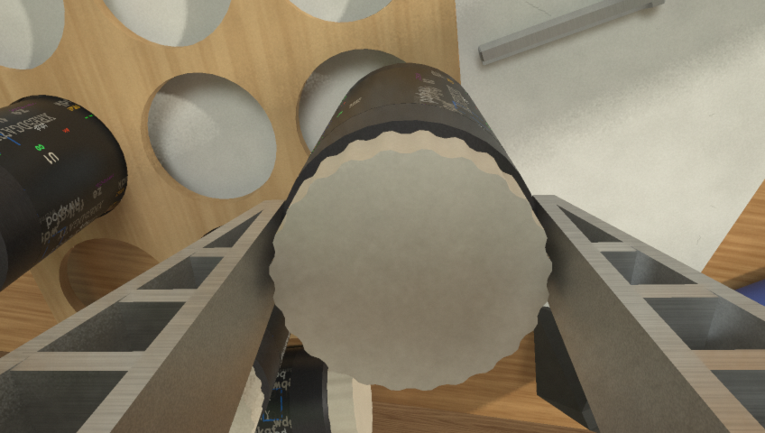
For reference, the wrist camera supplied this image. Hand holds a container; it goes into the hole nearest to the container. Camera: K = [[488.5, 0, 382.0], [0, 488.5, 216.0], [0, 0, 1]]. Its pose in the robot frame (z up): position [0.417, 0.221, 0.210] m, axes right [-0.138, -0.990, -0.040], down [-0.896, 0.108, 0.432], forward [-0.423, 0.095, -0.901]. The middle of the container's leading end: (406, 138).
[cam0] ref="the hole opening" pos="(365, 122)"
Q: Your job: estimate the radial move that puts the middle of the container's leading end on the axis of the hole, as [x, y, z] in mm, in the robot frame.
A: [3.1, 16.1, 0.0]

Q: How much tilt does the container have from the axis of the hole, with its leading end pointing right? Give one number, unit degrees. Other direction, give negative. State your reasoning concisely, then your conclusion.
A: Leading end at (406, 138)
50 mm back along its center line: (407, 186)
If it were straight, that would be at (407, 189)
The difference has a component of 0.0 px right
At about 3.63 px/mm, that's 0.0 / 3.63 = 0.0 mm
Its rear end leans asin(0.0 / 50) = 0° that way
So: 0

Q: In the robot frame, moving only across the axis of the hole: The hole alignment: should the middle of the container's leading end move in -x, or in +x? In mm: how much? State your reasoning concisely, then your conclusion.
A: Move right ≈ -16.4 mm, along [-0.14, -0.99, 0.00]
Move down in the image ≈ -0.8 mm, along [-0.99, 0.14, 0.00]
x: -16.4 × -0.14 + -0.8 × -0.99 = 3.1 mm
So: +x, 3.1 mm

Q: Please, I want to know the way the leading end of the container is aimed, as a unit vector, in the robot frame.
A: [-0.02, 0.00, -1.00]

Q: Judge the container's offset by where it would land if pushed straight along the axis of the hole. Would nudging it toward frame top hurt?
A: No

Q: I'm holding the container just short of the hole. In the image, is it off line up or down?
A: down

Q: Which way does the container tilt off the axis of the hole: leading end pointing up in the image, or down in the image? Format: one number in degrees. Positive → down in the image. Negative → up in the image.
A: +1

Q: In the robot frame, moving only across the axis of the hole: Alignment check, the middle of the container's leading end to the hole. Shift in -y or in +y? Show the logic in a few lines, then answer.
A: Move right ≈ -16.4 mm, along [-0.14, -0.99, 0.00]
Move down in the image ≈ -0.8 mm, along [-0.99, 0.14, 0.00]
y: -16.4 × -0.99 + -0.8 × 0.14 = 16.1 mm
So: +y

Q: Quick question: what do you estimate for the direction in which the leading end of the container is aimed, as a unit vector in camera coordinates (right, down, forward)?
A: [0.04, -0.41, 0.91]

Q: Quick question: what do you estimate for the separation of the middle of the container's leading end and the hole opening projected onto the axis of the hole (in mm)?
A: 18.4 mm

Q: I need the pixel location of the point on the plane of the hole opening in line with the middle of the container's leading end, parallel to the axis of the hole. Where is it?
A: (406, 124)
